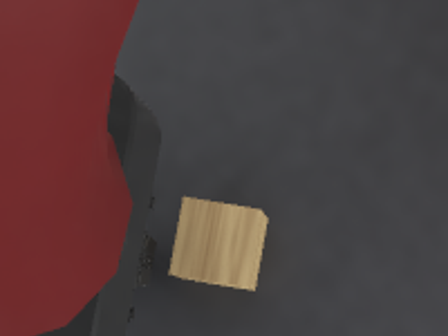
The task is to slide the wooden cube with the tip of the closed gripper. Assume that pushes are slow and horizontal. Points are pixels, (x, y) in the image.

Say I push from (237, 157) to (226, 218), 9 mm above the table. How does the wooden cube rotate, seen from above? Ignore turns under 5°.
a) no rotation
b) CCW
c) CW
a
